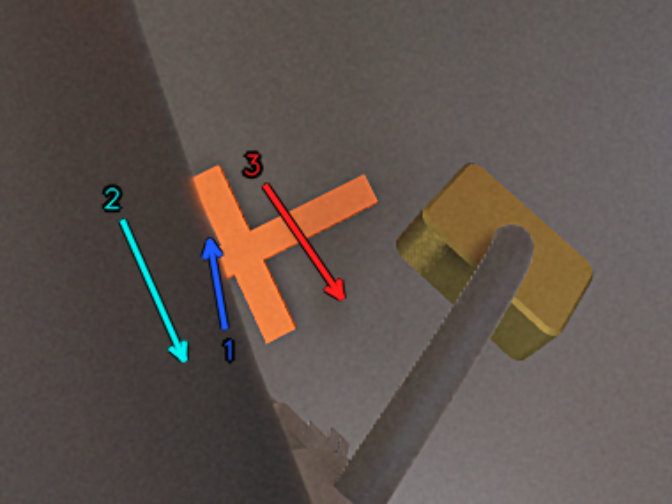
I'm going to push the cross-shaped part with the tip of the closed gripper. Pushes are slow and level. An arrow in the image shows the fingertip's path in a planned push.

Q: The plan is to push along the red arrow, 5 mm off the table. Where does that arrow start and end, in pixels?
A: From [265, 186] to [341, 296]

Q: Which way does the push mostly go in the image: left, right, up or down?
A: down

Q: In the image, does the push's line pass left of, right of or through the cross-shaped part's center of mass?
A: Right of it

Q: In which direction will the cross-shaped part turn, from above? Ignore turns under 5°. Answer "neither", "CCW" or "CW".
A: CW
